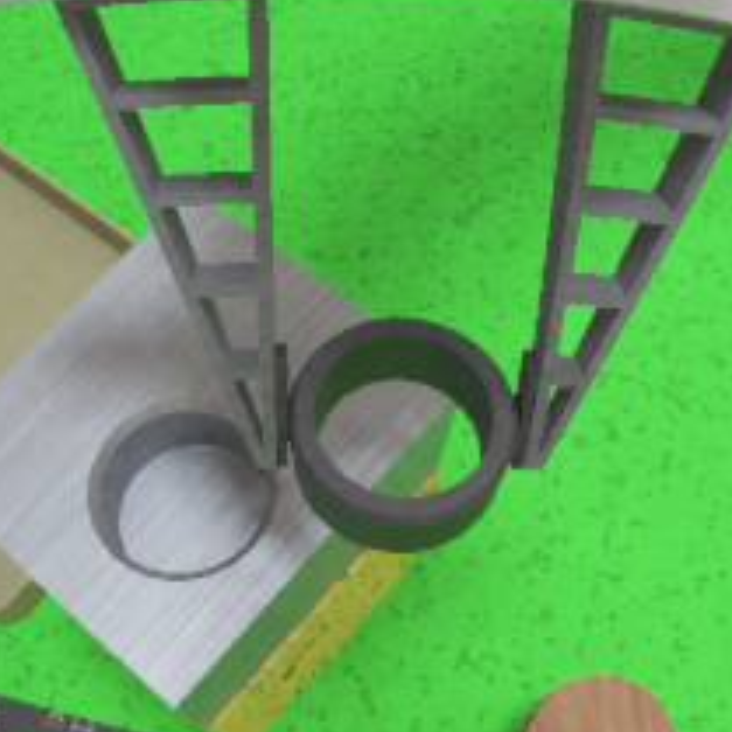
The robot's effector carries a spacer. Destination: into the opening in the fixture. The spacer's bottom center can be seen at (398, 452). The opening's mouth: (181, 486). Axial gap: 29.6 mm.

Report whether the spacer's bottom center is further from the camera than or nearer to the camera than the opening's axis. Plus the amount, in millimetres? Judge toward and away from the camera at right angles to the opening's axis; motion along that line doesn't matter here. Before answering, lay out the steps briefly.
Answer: Bottom at (398, 452), opening at (181, 486)
Gap along the axis ≈ 29.6 mm
Pushed straight in, it lands at (386, 509)
Its miss has a component of 54.1 px nearer to the camera
Scale that way ≈ 4.94 px/mm
Offset = 54.1 / 4.94 = 11.0 mm
=> Nearer, 11.0 mm
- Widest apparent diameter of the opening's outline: 174 px
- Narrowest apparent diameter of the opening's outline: 160 px
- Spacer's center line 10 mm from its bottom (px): (402, 426)
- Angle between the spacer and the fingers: 33 degrees
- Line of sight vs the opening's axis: 21 degrees
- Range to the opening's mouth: 17.4 cm
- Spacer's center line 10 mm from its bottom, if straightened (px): (403, 427)
